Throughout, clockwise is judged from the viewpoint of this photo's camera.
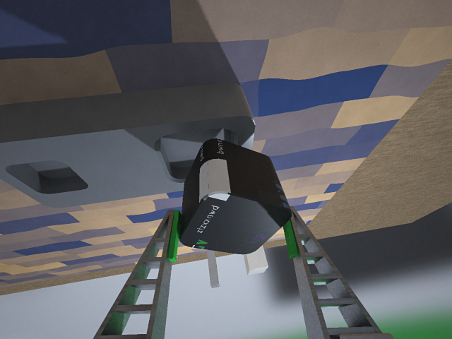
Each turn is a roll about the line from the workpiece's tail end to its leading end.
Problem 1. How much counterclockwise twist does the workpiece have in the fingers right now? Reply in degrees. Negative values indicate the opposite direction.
-26.2
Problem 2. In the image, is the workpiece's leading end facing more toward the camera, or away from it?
away
